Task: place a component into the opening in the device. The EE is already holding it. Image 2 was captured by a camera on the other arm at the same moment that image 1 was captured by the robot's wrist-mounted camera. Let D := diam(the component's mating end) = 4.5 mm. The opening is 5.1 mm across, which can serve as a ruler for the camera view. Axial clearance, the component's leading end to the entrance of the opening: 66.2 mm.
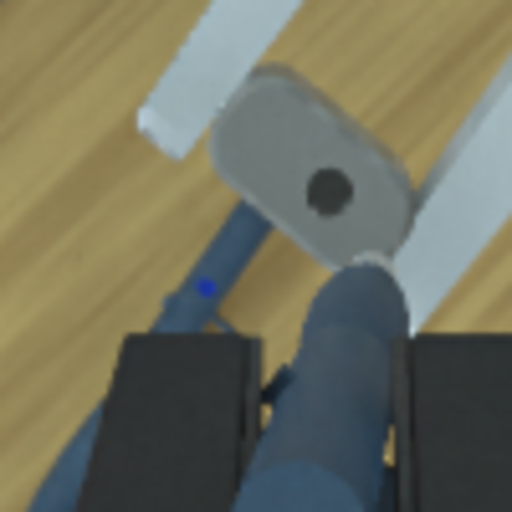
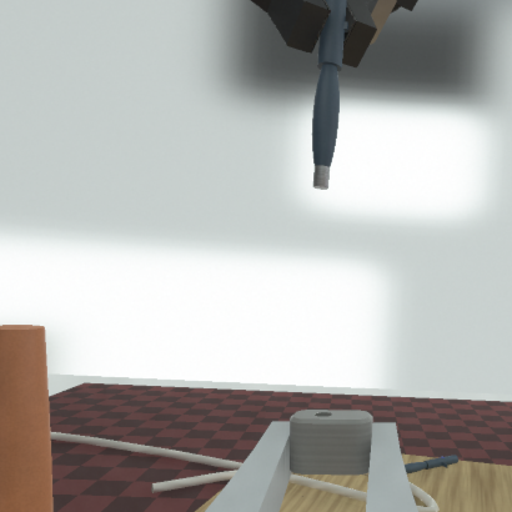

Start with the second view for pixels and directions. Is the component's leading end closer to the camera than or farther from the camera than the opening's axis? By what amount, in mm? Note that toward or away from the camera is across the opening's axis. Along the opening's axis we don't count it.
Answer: Closer, 4.7 mm

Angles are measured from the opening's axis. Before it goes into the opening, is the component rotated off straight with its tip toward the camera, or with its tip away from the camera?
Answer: It's rotated with its tip toward the camera.

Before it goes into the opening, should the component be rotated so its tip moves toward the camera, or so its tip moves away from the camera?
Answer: It should be rotated so its tip moves away from the camera.

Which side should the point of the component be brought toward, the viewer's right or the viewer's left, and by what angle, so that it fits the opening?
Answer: The viewer's right, 4°

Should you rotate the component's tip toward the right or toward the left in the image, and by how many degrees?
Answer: Toward the right, 4°
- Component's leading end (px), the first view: [371, 281]
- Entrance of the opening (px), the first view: [329, 192]
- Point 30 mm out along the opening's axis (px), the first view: [329, 243]
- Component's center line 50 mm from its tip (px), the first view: [322, 453]
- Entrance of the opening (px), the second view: [323, 414]
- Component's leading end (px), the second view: [320, 188]
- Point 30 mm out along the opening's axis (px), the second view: [323, 314]
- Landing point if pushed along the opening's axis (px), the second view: [320, 418]
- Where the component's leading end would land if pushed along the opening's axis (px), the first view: [358, 158]

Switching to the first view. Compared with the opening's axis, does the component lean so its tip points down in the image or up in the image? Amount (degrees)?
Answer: Down, 1°
